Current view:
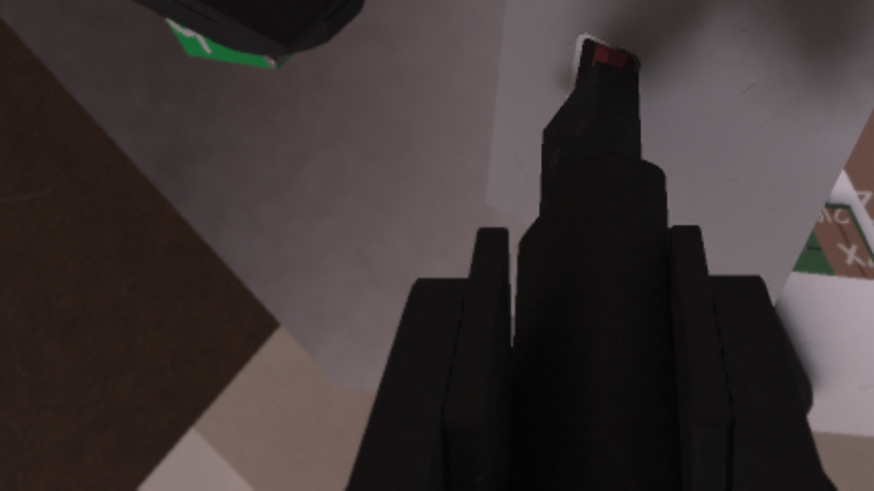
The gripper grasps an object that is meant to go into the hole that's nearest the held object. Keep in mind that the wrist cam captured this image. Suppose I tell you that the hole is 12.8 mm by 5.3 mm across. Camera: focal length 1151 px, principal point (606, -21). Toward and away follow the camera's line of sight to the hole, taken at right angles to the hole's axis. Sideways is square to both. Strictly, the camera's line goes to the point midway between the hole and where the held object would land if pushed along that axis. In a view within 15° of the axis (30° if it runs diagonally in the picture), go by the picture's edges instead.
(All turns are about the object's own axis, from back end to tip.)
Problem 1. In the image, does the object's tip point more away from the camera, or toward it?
Away
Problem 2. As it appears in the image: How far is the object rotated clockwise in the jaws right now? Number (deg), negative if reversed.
27
